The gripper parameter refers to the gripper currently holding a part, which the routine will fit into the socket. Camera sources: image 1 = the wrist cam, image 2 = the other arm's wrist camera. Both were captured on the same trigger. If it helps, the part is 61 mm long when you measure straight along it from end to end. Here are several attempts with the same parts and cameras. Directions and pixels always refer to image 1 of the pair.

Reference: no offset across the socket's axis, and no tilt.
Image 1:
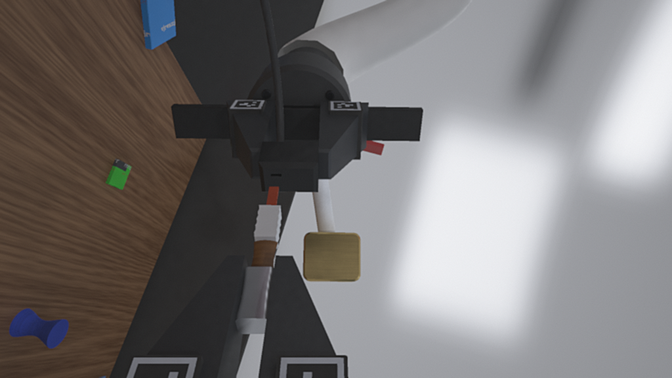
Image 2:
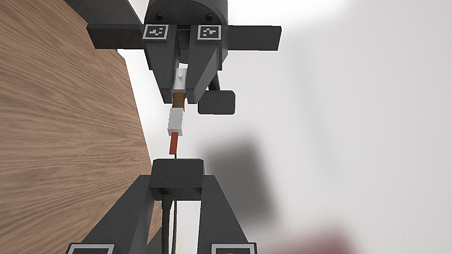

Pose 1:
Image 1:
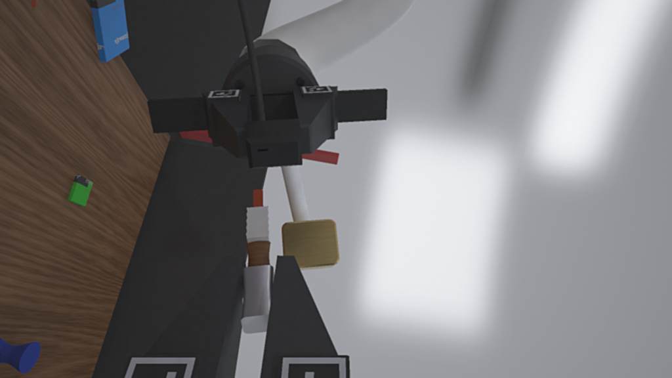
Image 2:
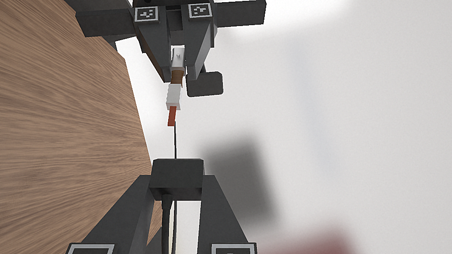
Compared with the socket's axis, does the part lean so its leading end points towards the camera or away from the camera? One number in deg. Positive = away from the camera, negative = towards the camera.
0
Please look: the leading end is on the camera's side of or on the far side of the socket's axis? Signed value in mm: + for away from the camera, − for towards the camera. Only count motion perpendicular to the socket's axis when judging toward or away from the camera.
2.8
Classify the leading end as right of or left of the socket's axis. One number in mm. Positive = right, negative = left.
-2.1
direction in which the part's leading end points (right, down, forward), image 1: [-0.14, -0.63, 0.76]

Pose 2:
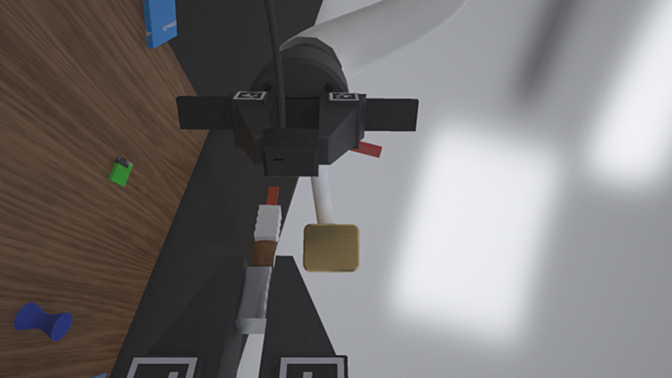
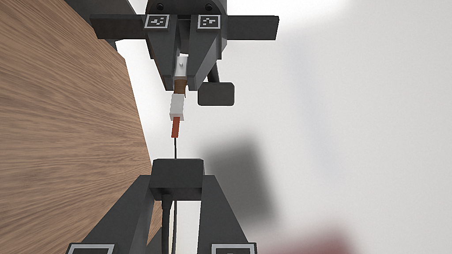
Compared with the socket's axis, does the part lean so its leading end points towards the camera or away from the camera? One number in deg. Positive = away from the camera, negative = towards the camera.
-1
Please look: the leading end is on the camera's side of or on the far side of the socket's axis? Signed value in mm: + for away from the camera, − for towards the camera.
-0.1
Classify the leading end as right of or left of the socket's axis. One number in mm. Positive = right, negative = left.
0.0
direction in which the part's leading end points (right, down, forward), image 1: [-0.01, -0.66, 0.75]

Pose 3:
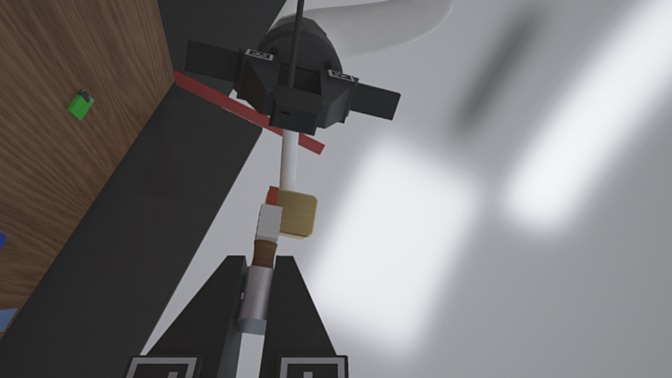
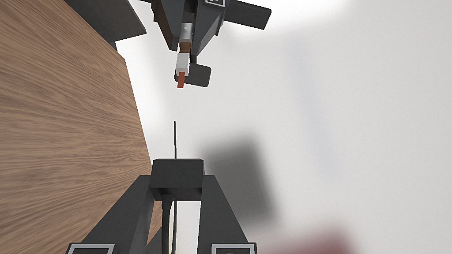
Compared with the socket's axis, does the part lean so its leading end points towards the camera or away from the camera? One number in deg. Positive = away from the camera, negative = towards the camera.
0
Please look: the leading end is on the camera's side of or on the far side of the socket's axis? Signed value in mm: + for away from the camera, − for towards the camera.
-0.1
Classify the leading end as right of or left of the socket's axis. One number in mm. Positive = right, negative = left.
-0.1
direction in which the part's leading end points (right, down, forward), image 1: [-0.01, -0.66, 0.75]
